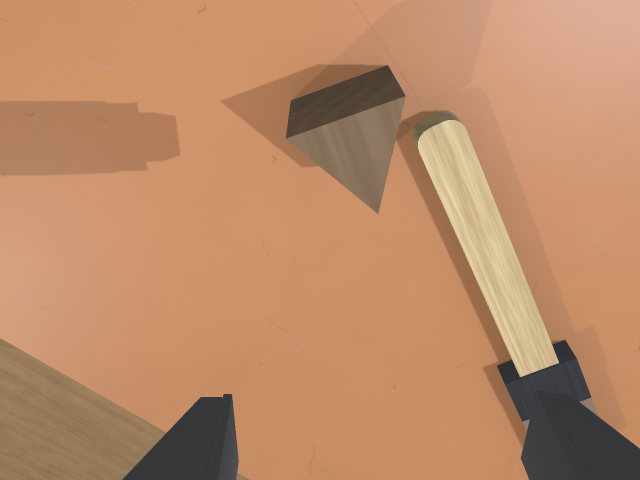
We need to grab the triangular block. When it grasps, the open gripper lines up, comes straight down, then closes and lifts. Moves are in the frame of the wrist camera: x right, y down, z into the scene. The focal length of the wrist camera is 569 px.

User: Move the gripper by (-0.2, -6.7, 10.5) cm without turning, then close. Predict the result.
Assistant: It's held firmly, and lifts cleanly.

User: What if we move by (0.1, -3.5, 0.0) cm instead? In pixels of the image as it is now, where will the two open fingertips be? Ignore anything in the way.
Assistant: (245, 194) and (537, 192)

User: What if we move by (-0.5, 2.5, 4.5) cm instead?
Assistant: (240, 474) and (432, 472)

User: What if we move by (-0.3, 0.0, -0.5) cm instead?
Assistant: (210, 439) and (520, 436)

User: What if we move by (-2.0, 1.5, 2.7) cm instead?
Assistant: (156, 458) and (378, 456)

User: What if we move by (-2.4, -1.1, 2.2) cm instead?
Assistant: (124, 332) and (356, 330)

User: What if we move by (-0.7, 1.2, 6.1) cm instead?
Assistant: (243, 394) and (414, 392)
